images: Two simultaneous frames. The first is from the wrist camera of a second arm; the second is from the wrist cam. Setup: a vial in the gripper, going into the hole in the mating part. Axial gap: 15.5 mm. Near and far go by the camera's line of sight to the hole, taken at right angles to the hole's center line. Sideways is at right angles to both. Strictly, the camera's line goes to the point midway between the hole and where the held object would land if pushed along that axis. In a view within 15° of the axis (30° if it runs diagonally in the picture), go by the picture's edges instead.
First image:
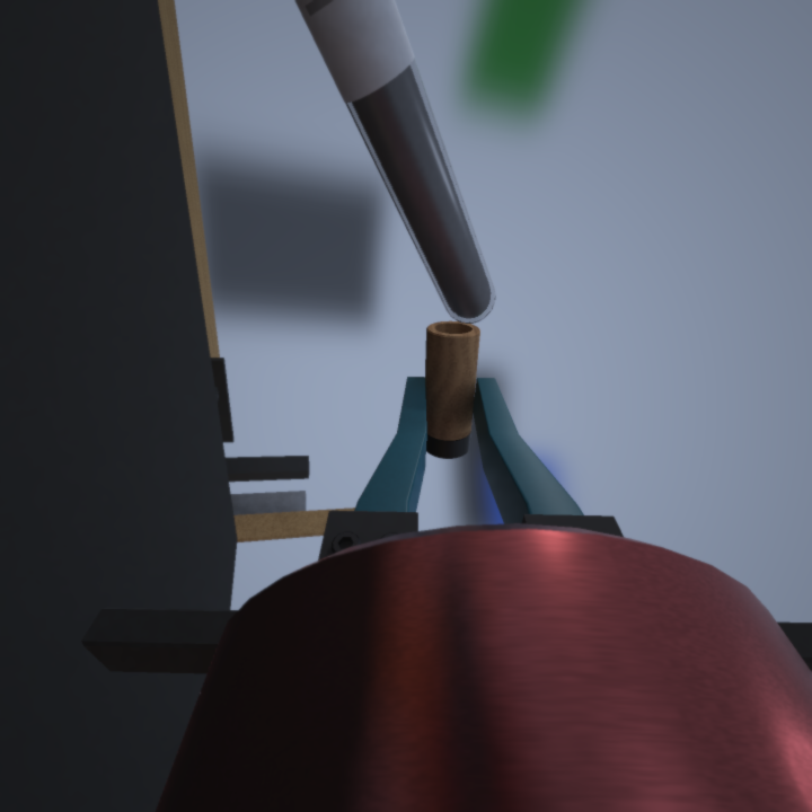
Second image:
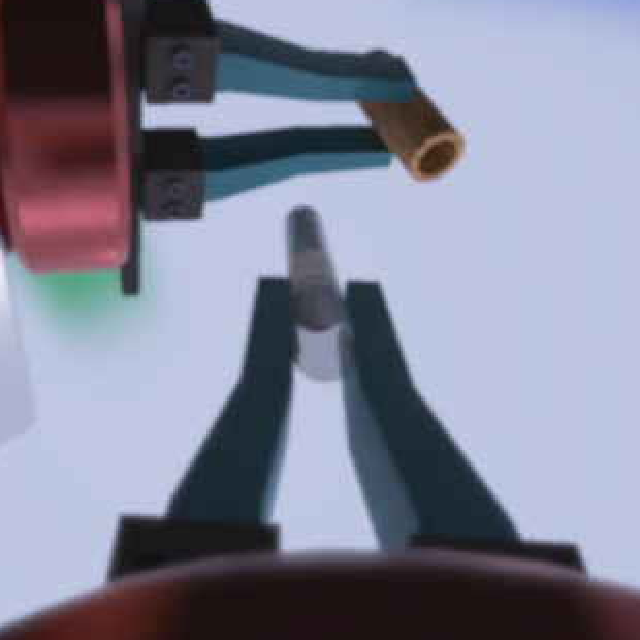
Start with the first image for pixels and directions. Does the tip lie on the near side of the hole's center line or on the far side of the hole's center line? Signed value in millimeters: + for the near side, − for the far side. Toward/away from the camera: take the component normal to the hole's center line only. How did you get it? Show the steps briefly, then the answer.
The first image: tip at (477, 315), hole at (453, 328)
The second image: tip at (302, 220), hole at (437, 158)
Let g be the gap along the axis, d the offset away from the first image's camera, and s the offset to the right in the first image
s ≈ 5.0 mm
In the first image it looks 2.3 mm out along the axis: 0.96 g + 0.28 d - 0.01 s = 2.3
In the second image it looks -31.0 mm across the axis (right is positive): 0.61 d - 0.79 s = -31.0
Solving: g = 15.4 mm, d = -44.3 mm
Answer: +44.3

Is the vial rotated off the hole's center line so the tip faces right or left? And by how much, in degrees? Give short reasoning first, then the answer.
Tip at (477, 315)
30 mm back along its center line: (403, 138)
If it were straight, that would be at (495, 105)
The difference has a component of 86.0 px left
At about 7.59 px/mm, that's 86.0 / 7.59 = 11.3 mm
Its back end leans asin(11.3 / 30) = 22° that way, so its tip points right
Answer: 22° right

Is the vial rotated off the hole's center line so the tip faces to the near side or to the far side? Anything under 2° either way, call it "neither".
Far side

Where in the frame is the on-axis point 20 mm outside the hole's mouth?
(457, 255)

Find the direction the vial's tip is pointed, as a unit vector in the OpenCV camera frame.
[0.42, 0.57, 0.71]

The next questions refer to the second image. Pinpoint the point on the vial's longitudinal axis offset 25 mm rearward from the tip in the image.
(307, 253)

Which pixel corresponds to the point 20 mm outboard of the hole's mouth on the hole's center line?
(476, 207)

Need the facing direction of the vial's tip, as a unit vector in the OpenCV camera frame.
[0.06, -0.43, 0.90]

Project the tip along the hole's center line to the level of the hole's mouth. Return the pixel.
(278, 178)

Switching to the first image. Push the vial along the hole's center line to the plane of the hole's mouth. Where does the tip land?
(470, 395)

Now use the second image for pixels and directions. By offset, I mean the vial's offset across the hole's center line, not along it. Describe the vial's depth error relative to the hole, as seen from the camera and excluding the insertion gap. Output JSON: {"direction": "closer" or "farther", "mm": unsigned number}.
{"direction": "closer", "mm": 28.6}

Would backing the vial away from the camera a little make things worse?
No

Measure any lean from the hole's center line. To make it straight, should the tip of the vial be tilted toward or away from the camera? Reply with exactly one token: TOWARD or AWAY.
TOWARD

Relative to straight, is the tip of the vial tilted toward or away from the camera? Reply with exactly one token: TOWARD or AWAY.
AWAY
